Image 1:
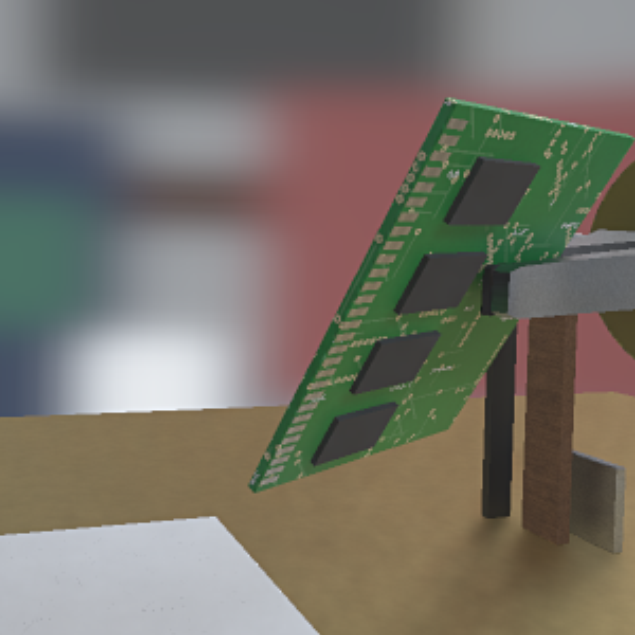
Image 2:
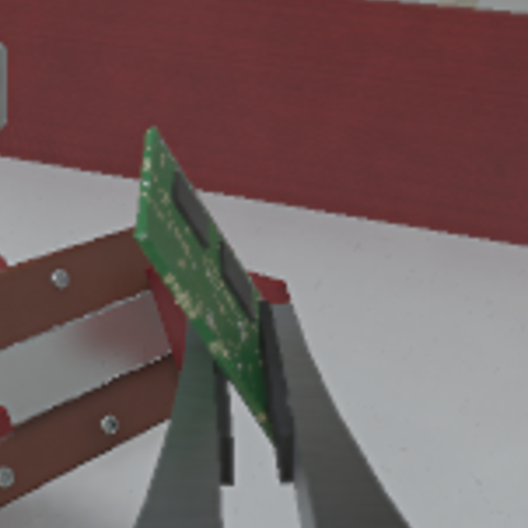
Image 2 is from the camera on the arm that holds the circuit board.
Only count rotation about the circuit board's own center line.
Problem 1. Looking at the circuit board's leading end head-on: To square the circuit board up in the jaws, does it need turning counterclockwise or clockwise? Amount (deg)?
28.7° counterclockwise

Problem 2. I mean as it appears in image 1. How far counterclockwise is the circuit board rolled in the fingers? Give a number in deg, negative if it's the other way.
-28.7

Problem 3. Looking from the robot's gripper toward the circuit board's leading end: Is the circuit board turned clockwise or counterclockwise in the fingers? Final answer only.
counterclockwise

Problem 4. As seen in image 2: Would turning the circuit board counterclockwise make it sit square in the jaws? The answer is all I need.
no
